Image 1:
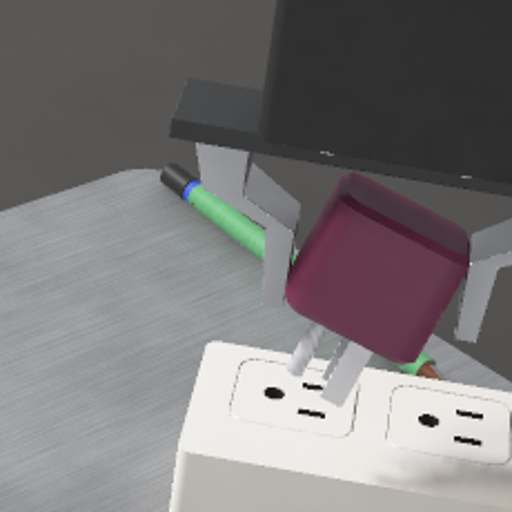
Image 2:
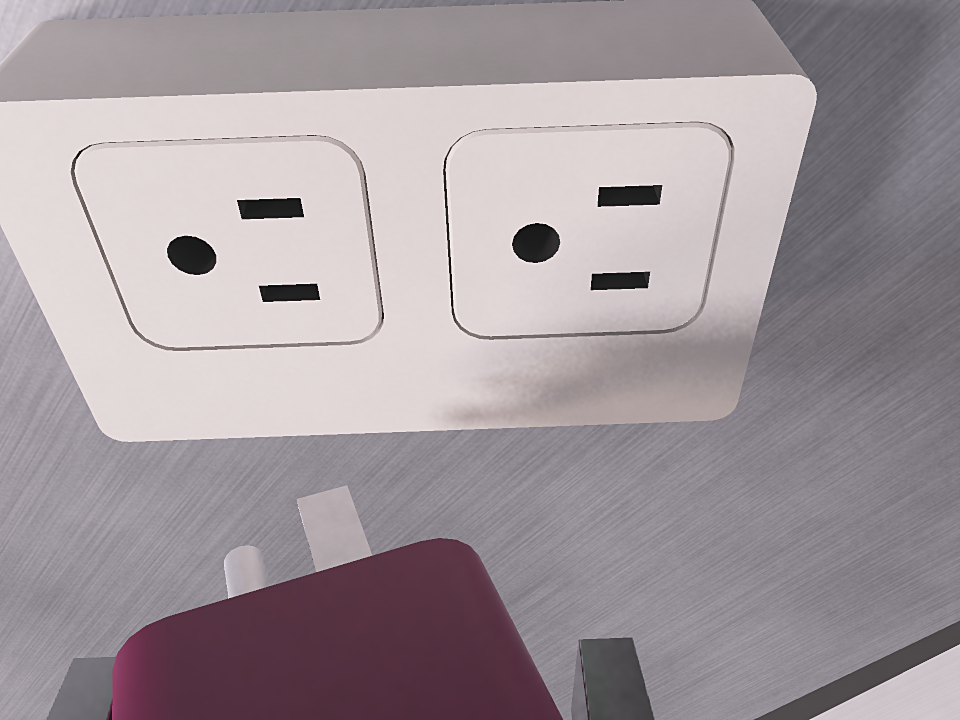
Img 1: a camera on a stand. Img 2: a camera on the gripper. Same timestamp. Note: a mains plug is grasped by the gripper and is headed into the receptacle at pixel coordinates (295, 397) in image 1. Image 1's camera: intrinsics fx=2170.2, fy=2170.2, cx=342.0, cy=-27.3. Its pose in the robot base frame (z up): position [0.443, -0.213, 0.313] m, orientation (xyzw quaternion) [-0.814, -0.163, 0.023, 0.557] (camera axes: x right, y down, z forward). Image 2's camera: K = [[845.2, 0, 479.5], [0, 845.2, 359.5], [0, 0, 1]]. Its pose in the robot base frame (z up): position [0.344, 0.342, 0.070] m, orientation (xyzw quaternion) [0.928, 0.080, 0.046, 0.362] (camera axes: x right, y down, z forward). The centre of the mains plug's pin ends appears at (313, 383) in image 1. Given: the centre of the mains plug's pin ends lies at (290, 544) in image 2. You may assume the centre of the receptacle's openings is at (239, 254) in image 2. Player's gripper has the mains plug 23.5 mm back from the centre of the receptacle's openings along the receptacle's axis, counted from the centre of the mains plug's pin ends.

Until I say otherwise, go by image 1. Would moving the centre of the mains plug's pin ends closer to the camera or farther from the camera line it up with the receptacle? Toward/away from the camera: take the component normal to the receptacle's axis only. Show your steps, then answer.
Image 1: tip at (313, 383), receptacle at (295, 397)
Image 2: tip at (290, 544), receptacle at (239, 254)
Let g be the gap along the axis, d the offset away from image 1's camera, and s the offset to the right in image 1
s ≈ 4.1 mm
In image 1 it looks 4.1 mm out along the axis: 0.84 g + 0.55 d = 4.1
In image 2 it looks 32.9 mm out along the axis: 0.61 g - 0.71 d - 0.35 s = 32.9
Solving: g = 23.4 mm, d = -28.3 mm
So: farther
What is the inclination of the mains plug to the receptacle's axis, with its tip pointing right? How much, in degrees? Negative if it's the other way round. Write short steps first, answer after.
Tip at (313, 383)
50 mm back along its center line: (405, 218)
If it were straight, that would be at (341, 212)
The difference has a component of 65.1 px right
At about 4.01 px/mm, that's 65.1 / 4.01 = 16.2 mm
Its rear end leans asin(16.2 / 50) = 19° that way, so its tip points left
So: -19
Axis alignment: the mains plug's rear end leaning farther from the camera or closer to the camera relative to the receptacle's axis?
farther
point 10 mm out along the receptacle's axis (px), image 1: (300, 366)
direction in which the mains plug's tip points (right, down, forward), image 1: [-0.47, 0.87, 0.18]
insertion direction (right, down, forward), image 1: [-0.14, 0.91, 0.38]
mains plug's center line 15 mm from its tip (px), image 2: (311, 631)
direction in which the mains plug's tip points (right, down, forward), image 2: [-0.34, -0.48, 0.81]
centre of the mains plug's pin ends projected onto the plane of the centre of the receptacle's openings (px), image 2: (312, 410)
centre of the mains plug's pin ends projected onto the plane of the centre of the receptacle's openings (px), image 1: (300, 459)
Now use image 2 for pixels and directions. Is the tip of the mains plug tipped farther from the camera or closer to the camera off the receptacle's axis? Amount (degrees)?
17° farther
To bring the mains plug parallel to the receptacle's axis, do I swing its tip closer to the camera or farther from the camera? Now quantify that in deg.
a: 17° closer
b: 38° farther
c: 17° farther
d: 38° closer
a
